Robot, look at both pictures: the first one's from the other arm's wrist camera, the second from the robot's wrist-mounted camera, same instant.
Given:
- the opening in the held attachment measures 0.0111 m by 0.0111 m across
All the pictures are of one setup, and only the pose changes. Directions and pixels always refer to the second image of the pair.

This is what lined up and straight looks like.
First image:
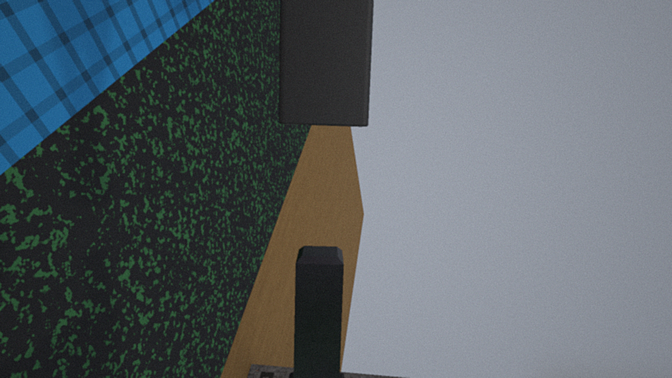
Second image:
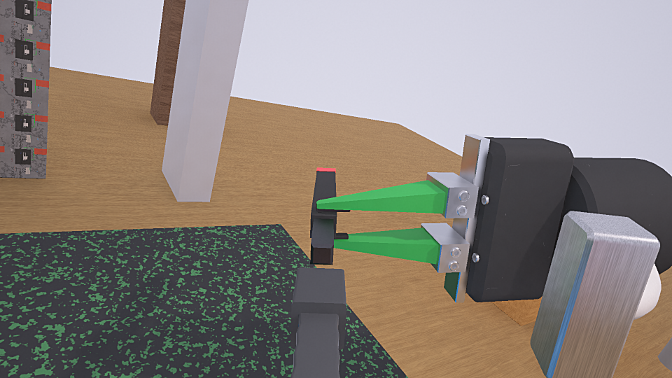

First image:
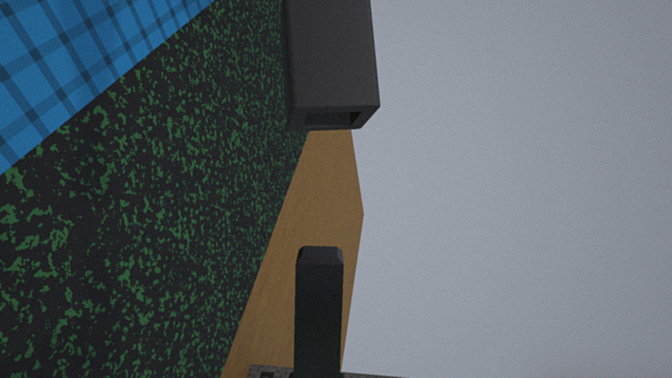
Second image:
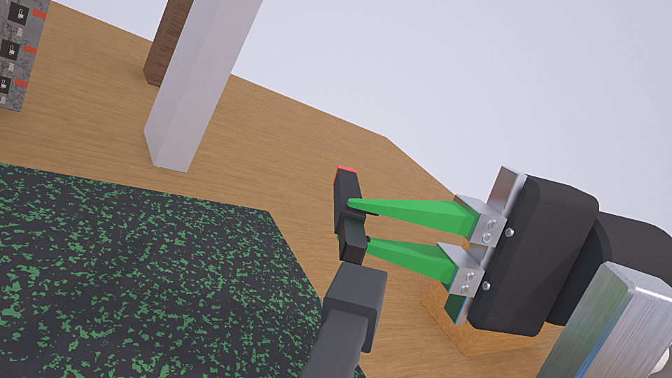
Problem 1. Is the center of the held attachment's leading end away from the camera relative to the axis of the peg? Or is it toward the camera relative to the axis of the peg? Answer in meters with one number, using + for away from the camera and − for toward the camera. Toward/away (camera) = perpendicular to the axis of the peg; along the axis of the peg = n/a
-0.0008

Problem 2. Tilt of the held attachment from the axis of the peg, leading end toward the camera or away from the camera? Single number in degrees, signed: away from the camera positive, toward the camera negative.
0
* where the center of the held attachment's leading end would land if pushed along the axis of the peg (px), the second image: (357, 252)
